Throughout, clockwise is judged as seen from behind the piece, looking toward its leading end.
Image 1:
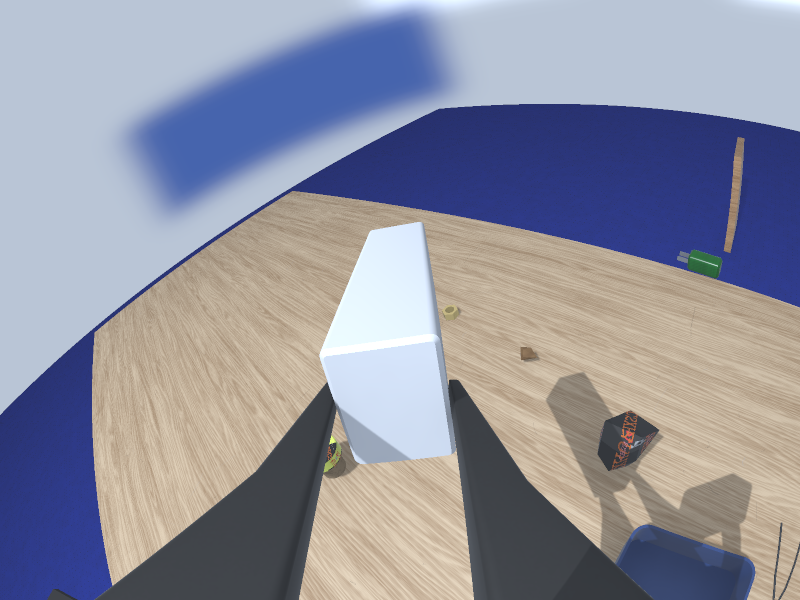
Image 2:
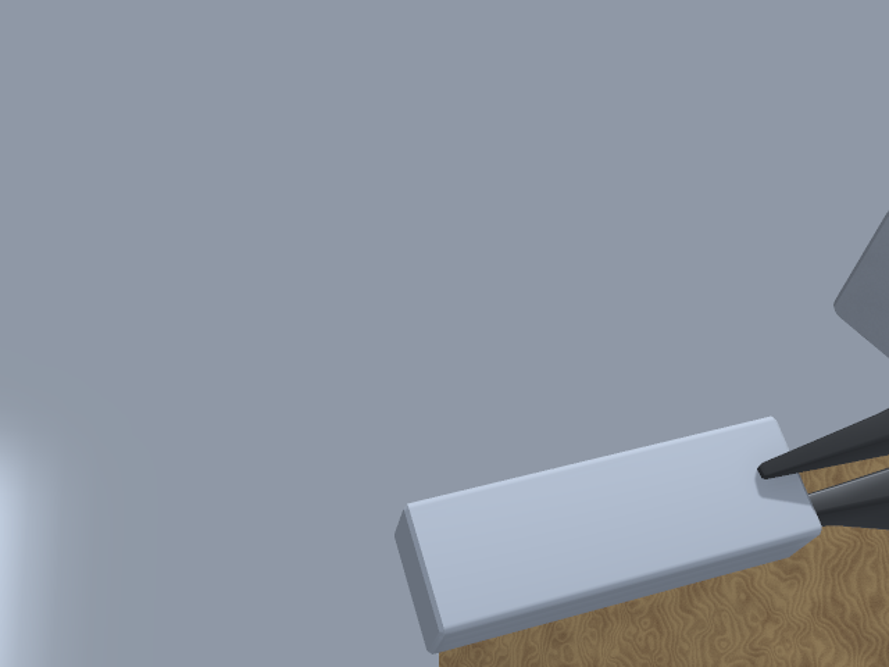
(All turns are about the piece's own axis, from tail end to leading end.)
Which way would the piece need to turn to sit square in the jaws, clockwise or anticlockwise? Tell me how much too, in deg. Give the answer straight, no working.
12° clockwise
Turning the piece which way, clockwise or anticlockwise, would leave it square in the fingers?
Clockwise
